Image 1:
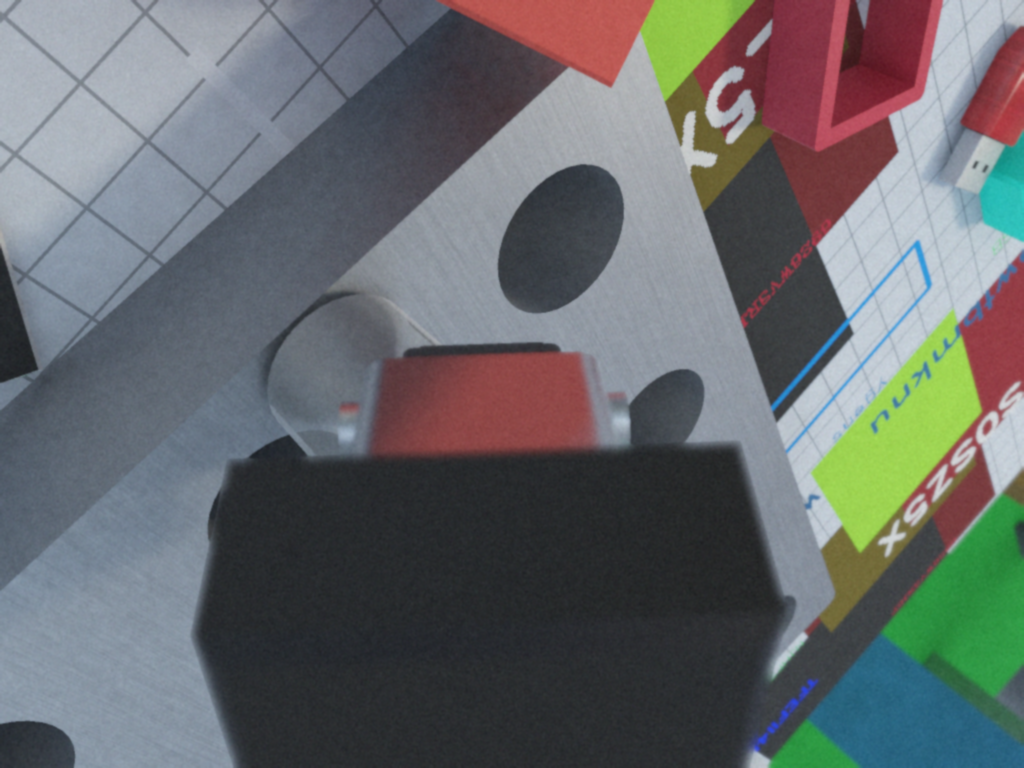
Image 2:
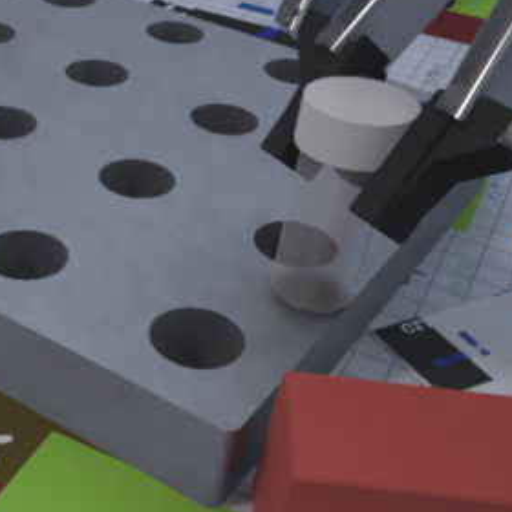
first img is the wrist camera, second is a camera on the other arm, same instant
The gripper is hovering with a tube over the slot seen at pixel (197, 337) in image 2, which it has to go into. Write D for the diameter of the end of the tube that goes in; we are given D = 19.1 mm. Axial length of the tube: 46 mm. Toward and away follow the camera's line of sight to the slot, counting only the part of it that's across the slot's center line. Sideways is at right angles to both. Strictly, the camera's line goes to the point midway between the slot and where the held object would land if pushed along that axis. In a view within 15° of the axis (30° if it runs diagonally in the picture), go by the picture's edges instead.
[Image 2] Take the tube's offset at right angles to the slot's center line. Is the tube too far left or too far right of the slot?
right
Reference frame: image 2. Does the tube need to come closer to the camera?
Yes.
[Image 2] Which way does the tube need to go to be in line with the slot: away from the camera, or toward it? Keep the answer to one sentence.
It needs to go toward the camera.
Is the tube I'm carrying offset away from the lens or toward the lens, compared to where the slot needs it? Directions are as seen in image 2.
It's offset away from the lens.
